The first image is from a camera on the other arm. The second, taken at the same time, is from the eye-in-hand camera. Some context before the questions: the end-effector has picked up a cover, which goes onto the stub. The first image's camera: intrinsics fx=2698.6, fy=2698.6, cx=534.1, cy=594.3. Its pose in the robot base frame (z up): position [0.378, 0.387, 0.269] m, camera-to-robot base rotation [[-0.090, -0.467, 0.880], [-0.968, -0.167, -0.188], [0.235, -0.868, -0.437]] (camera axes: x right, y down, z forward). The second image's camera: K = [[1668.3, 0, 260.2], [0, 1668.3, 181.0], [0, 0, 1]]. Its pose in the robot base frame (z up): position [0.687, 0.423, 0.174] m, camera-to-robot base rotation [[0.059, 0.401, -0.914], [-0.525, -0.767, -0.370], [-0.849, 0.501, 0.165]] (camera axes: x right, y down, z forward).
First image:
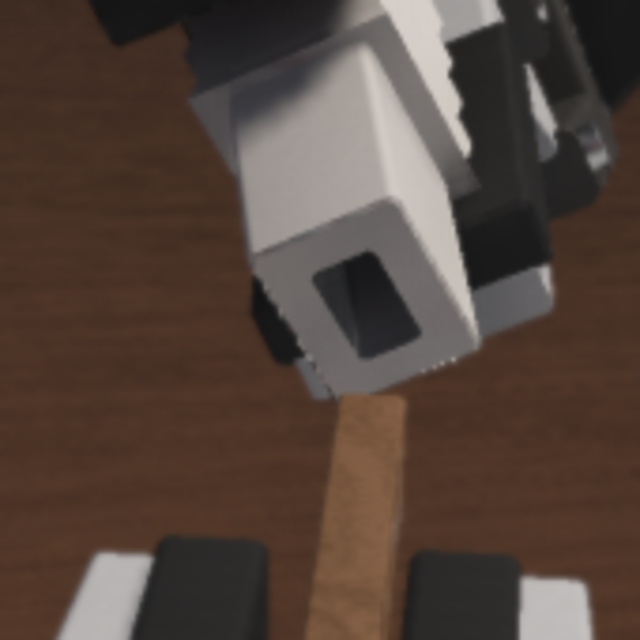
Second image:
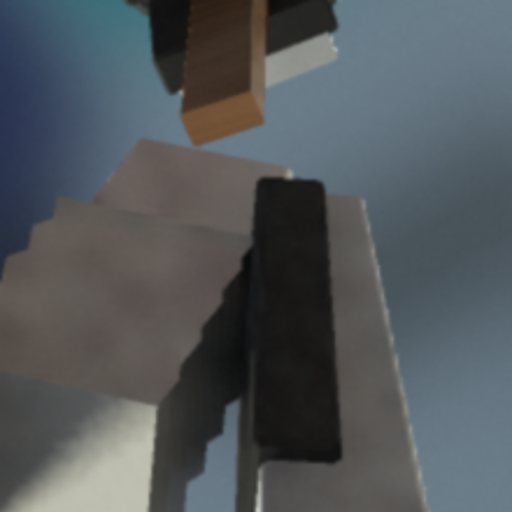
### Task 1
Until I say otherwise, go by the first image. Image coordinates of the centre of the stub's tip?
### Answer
(370, 451)

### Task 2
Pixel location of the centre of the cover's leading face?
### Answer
(367, 306)

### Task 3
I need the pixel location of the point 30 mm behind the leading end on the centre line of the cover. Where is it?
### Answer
(322, 53)

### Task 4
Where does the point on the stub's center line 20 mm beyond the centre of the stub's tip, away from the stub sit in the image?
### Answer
(390, 298)

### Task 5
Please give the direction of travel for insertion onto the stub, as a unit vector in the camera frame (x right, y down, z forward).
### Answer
[-0.02, 0.56, -0.83]

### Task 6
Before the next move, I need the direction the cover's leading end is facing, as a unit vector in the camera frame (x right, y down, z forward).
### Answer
[0.15, 0.70, -0.69]

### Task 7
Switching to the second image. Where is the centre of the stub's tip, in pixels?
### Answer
(222, 119)

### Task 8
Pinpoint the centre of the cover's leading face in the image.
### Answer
(210, 204)

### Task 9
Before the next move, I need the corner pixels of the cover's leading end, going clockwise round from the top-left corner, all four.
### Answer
(137, 135), (294, 166), (281, 272), (130, 240)

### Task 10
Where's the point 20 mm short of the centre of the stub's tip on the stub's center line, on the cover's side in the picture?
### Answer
(216, 225)

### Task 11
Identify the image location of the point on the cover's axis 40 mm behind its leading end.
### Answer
(58, 442)

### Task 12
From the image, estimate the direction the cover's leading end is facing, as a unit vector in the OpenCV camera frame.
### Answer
[0.25, -0.41, 0.88]

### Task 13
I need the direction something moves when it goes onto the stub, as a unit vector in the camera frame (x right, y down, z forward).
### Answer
[0.01, -0.52, 0.85]

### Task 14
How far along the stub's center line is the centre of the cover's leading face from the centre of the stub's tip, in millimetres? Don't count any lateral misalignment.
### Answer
19 mm

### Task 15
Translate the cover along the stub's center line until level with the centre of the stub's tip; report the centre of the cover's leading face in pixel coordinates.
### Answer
(216, 107)

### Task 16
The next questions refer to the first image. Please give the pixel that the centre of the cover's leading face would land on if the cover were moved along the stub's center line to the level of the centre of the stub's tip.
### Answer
(347, 449)

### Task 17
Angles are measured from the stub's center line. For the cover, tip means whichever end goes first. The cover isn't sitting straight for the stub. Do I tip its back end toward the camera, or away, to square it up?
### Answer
Away

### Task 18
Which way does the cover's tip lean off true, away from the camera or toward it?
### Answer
Away

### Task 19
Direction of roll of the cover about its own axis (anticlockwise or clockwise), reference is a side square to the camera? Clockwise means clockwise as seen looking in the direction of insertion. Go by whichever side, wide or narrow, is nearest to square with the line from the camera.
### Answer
clockwise

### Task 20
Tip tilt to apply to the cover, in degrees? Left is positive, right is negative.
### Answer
+11°

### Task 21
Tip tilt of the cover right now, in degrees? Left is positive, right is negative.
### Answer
-11°

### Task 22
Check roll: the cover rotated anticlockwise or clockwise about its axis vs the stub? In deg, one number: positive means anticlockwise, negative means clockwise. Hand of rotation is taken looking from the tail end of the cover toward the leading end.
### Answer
-26

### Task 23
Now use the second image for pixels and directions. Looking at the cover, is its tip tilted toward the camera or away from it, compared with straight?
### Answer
away

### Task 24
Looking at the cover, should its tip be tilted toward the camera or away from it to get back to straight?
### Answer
toward
